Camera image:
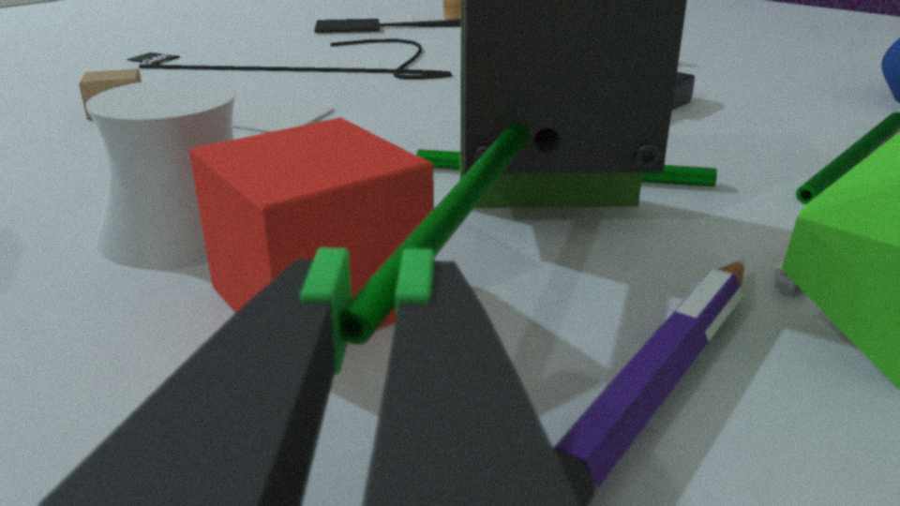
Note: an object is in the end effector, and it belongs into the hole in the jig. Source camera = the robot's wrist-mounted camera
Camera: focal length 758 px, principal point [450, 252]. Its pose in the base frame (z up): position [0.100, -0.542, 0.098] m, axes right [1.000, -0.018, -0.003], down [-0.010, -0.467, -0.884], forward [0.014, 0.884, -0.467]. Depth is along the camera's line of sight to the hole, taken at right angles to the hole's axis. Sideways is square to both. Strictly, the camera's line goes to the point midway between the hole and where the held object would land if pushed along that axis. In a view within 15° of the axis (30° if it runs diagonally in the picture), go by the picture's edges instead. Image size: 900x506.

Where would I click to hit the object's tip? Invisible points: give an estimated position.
[518, 134]

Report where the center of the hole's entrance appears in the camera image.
[547, 140]

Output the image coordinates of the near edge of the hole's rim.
[543, 128]

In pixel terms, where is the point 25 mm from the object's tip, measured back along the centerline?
[491, 165]

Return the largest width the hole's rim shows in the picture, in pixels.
27

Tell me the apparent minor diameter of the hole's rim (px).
25

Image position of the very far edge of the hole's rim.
[551, 152]

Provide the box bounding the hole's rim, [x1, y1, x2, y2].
[533, 128, 560, 153]

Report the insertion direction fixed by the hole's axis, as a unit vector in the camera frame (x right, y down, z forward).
[-0.02, -0.47, 0.88]

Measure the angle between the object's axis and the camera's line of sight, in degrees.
23

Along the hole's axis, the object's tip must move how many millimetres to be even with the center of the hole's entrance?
1.6 mm

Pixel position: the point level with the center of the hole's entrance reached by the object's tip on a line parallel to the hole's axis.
[517, 132]

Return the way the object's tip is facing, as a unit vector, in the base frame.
[0.34, 0.94, -0.01]

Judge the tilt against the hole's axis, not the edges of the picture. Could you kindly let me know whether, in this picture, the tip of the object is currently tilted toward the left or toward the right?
The tip is tilted toward the right.

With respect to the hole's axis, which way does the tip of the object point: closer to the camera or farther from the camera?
farther

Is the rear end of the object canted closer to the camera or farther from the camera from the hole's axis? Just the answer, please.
closer

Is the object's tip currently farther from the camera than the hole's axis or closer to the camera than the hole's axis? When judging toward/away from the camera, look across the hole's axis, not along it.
closer

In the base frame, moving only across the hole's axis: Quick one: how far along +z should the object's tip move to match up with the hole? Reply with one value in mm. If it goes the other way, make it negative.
-2.5

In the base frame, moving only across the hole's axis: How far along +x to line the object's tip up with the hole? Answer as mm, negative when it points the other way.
8.1

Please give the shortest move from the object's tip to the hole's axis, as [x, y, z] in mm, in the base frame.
[8.1, 0.0, -2.5]
